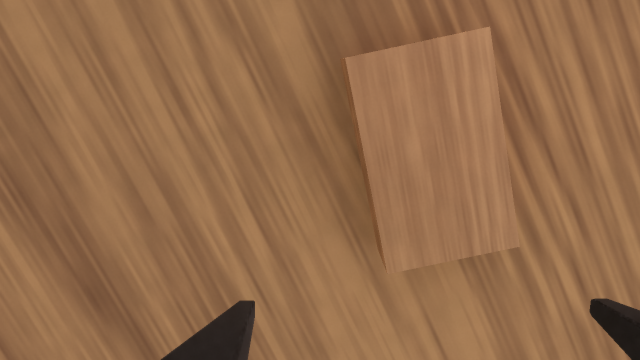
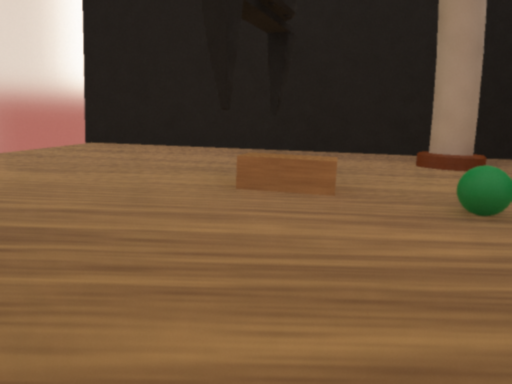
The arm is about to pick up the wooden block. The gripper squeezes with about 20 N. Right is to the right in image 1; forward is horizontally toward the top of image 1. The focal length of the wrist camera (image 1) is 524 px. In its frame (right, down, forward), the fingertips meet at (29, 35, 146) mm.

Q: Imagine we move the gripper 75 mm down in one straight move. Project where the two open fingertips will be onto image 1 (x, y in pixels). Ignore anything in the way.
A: (272, 226) and (496, 226)

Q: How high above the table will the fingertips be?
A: -17 mm

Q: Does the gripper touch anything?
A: Yes.

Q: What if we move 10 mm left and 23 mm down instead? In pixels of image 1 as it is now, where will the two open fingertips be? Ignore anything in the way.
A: (229, 275) and (520, 274)

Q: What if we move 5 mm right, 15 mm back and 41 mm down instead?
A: (280, 294) and (538, 292)

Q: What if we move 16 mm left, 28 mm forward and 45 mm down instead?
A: (218, 176) and (486, 177)

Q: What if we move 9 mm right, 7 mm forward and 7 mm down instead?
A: (286, 273) and (609, 271)

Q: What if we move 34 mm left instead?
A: (129, 309) and (468, 307)

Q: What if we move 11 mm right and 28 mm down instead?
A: (295, 269) and (577, 268)
